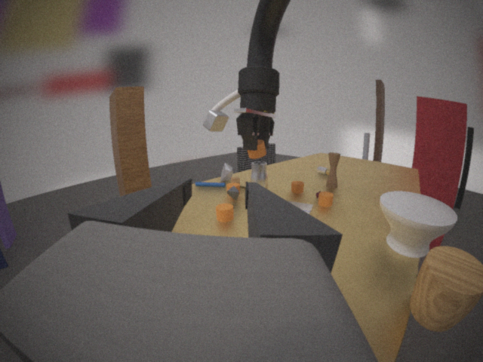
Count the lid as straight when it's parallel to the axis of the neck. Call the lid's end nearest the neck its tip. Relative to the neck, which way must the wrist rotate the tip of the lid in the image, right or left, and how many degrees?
Left, 12 degrees
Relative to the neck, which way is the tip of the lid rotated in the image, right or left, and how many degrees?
Right, 12 degrees
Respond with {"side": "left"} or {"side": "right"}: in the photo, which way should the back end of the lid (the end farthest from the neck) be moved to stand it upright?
{"side": "right"}
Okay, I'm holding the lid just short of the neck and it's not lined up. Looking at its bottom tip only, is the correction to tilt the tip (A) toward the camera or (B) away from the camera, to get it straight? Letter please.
A
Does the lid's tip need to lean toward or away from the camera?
It needs to lean toward the camera.
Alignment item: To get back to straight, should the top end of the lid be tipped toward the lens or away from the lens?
The top end should be tipped 12° away from the lens.
